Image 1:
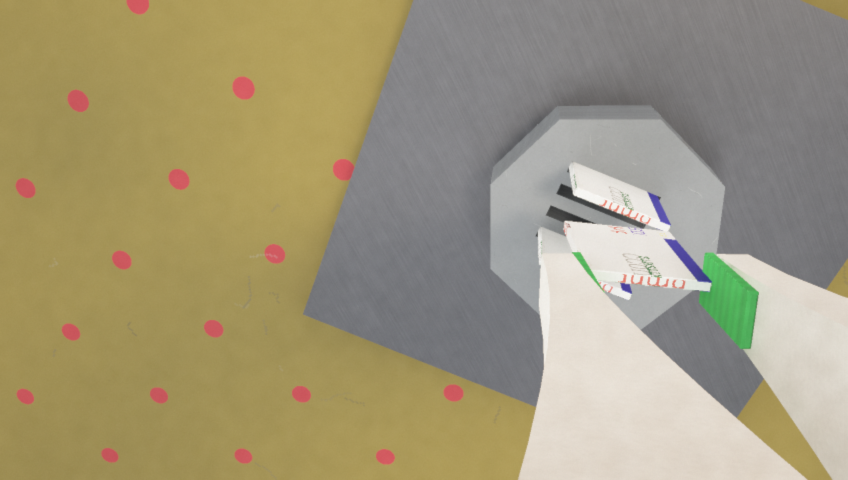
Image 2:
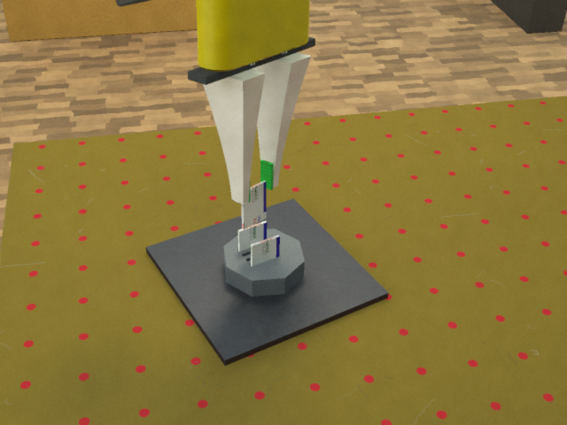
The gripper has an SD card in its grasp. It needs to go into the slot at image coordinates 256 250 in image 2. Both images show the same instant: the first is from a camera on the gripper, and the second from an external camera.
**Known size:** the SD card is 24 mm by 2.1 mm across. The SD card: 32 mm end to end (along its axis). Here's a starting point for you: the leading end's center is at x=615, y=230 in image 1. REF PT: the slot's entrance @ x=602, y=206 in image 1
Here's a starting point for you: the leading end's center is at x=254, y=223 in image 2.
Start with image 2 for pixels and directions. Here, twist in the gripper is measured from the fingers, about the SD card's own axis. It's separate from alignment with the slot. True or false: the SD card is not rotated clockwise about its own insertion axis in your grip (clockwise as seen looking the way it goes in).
False

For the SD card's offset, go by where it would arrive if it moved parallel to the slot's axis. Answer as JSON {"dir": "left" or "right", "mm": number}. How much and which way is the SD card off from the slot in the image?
{"dir": "left", "mm": 2}

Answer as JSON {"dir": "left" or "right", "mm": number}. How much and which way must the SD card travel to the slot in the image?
{"dir": "right", "mm": 2}

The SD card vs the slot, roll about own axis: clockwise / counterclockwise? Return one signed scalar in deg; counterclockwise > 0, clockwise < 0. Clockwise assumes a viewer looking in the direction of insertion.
16

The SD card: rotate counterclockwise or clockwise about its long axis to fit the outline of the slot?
clockwise

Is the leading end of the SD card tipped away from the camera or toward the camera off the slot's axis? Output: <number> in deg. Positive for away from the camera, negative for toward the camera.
-6

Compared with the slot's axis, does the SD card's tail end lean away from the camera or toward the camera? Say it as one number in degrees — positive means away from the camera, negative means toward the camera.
6

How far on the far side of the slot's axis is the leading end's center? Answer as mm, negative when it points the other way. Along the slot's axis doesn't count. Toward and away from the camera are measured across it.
2

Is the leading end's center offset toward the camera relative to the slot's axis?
no
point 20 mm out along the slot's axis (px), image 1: x=610, y=235
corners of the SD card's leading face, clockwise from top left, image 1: x=564, y=220, x=668, y=231, x=667, y=239, x=563, y=229
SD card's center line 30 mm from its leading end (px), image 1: x=645, y=277
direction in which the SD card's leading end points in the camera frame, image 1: [0.06, -0.31, 0.95]
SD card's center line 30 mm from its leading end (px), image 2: x=253, y=188
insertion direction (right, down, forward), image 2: [-0.02, 0.81, 0.59]
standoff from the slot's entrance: 24 mm
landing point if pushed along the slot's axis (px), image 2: x=254, y=248
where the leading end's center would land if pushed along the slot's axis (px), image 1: x=605, y=195
